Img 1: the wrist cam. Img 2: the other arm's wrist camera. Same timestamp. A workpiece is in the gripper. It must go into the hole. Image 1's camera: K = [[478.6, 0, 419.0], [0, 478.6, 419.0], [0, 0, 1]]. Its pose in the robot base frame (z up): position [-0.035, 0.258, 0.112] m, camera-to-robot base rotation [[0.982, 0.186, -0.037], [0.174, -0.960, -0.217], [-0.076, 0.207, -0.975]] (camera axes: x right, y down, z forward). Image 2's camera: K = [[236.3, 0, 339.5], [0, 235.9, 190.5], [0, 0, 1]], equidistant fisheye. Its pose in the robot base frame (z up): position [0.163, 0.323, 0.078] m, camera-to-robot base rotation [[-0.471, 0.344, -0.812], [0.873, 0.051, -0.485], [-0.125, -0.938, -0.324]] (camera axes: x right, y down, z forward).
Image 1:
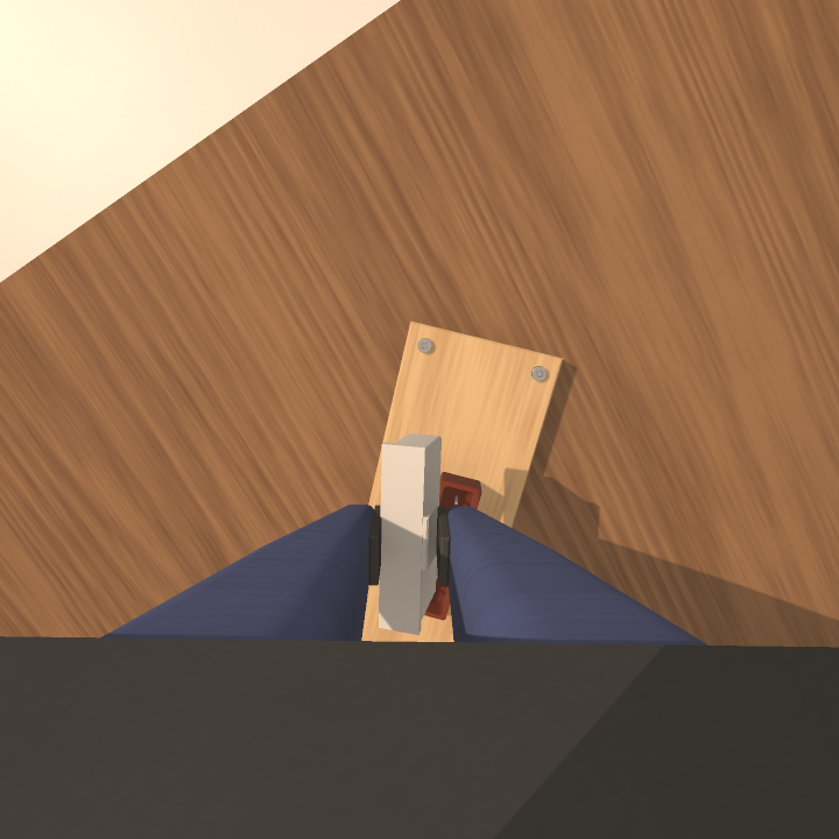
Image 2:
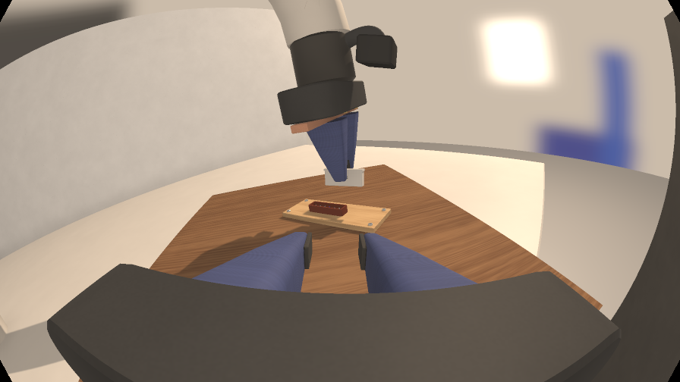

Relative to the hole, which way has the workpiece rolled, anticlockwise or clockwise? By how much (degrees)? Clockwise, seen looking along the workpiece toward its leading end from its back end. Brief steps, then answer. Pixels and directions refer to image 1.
Across its leading end, its midline runs from (404, 511) to (438, 516)
Matched to the hole, that would run from (405, 508) to (438, 519)
So it's rolled about 12° anticlockwise
Answer: 12° anticlockwise

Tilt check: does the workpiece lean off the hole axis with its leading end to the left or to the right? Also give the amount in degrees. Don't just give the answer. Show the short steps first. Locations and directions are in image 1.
Leading end at (421, 514)
10 mm back along its center line: (410, 529)
If it were straight, that would be at (418, 532)
The difference has a component of 8.6 px to the left
At about 4.55 px/mm, that's 8.6 / 4.55 = 1.9 mm
Its back end leans asin(1.9 / 10) = 11° that way, so its leading end points to the right
Answer: 11° right

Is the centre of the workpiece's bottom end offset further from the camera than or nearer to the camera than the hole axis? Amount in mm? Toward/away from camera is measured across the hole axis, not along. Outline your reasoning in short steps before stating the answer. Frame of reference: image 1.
Image 1: leading end at (421, 514), hole at (443, 552)
Image 2: leading end at (344, 185), hole at (327, 205)
Let g be the gap along the axis, d the offset away from image 1's camera, and s the offset to the right in image 1
s ≈ -6.7 mm
In image 1 it looks -8.5 mm out along the axis: 0.46 g + 0.89 d + 0.04 s = -8.5
In image 2 it looks 16.7 mm out along the axis: 0.93 g + 0.19 d - 0.32 s = 16.7
Solving: g = 19.6 mm, d = -19.4 mm
Answer: 19.4 mm nearer

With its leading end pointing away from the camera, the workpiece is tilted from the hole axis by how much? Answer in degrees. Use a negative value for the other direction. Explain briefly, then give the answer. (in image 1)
Leading end at (421, 514)
10 mm back along its center line: (410, 529)
If it were straight, that would be at (418, 532)
The difference has a component of 1.4 px nearer to the camera
At about 4.22 px/mm, that's 1.4 / 4.22 = 0.3 mm
Its back end leans asin(0.3 / 10) = 2° that way, so its leading end points further from the camera
Answer: 2

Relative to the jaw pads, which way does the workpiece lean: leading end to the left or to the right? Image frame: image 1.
right

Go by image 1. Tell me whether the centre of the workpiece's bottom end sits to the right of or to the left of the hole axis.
left
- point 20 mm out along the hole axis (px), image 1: (441, 591)
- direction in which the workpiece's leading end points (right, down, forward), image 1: [0.26, -0.15, 0.95]
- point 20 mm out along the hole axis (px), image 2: (324, 187)
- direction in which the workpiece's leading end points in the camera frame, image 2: [0.02, 0.99, 0.17]
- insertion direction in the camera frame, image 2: [0.13, 0.94, 0.32]
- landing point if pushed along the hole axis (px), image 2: (346, 203)
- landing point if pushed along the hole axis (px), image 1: (426, 486)
